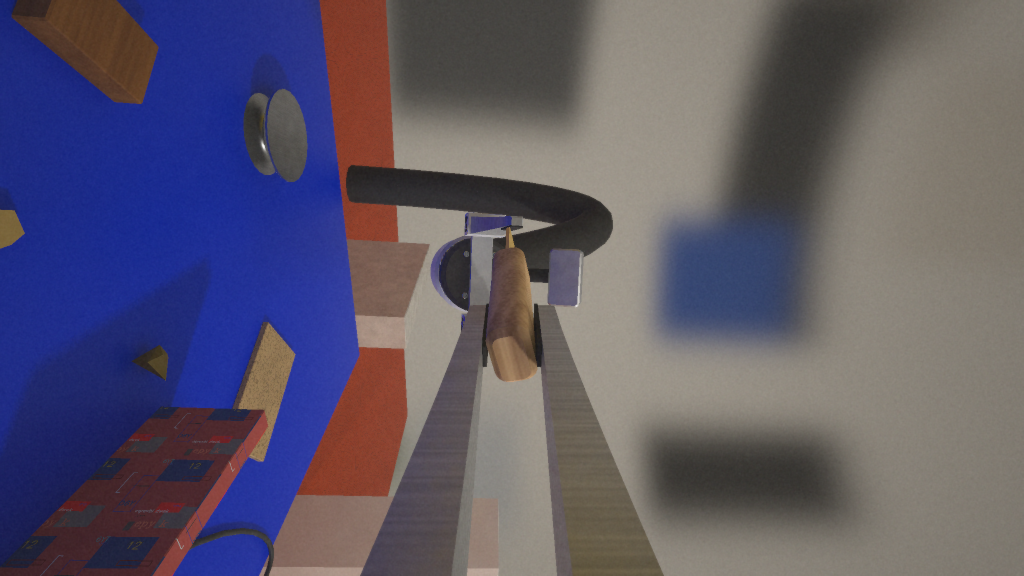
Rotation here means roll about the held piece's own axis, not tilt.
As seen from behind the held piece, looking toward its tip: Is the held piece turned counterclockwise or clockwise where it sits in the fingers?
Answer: counterclockwise
